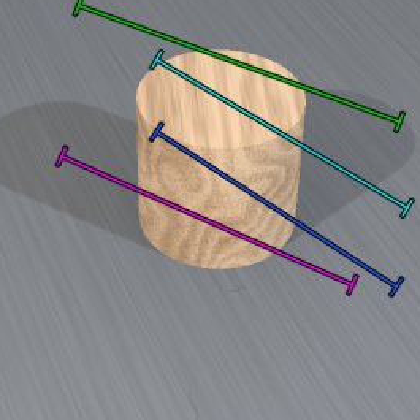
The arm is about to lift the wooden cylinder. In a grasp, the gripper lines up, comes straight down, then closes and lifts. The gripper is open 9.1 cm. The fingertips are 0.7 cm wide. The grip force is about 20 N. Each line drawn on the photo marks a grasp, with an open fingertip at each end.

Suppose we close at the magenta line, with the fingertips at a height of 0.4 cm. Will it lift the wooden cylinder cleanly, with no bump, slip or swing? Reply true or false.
true
